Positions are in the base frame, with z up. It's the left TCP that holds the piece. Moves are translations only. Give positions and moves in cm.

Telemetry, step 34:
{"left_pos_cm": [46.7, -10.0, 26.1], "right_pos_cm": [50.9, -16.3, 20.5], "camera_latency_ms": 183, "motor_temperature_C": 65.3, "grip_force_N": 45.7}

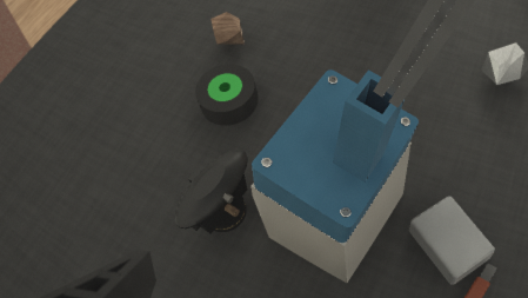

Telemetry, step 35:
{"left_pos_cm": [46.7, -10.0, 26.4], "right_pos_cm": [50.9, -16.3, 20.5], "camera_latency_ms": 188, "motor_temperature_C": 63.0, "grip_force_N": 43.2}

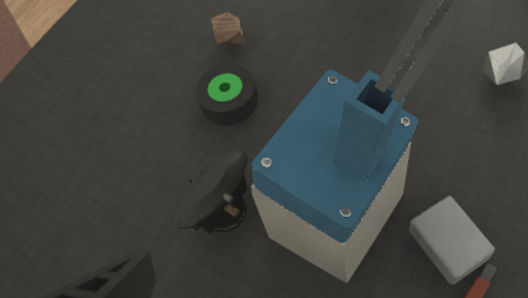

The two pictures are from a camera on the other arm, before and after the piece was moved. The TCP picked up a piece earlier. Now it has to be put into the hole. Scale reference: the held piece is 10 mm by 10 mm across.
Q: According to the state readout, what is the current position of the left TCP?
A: [46.7, -10.0, 26.4]
